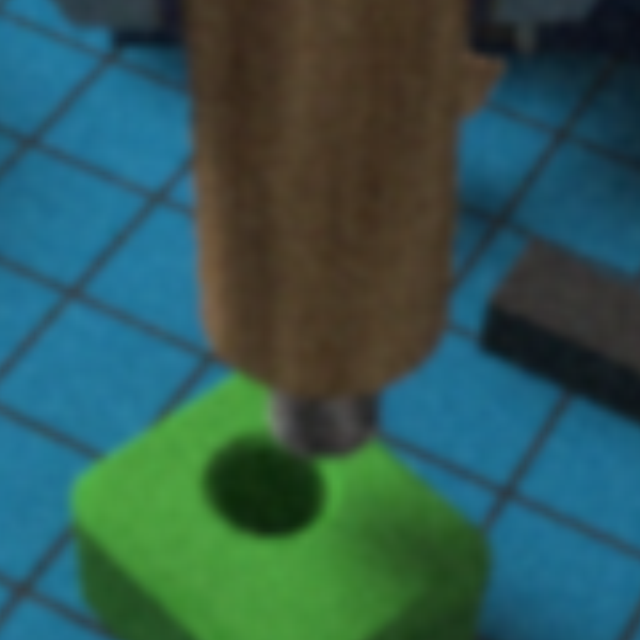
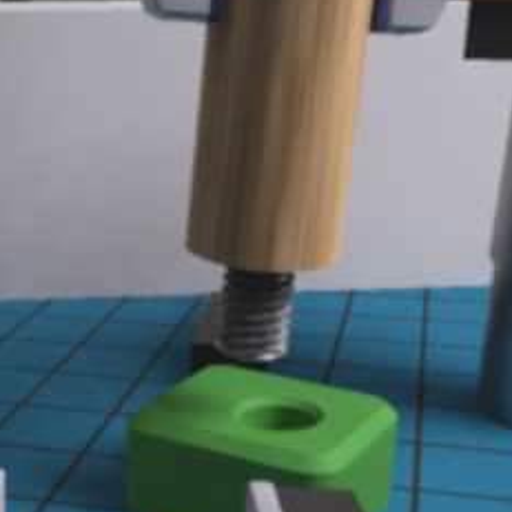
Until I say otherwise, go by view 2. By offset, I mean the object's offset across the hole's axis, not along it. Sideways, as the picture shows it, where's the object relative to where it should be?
Too far left

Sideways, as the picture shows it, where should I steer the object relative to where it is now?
Further right

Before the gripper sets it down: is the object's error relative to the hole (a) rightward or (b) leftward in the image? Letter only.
b

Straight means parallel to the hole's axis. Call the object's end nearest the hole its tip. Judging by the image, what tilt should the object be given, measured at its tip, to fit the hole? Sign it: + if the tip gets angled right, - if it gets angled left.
4°

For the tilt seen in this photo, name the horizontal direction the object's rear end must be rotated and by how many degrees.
Left, 4°

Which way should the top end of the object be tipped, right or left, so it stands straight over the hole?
It should be tipped left.

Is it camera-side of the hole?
Yes.

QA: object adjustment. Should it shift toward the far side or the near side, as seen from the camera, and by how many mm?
Far side, 1.2 mm
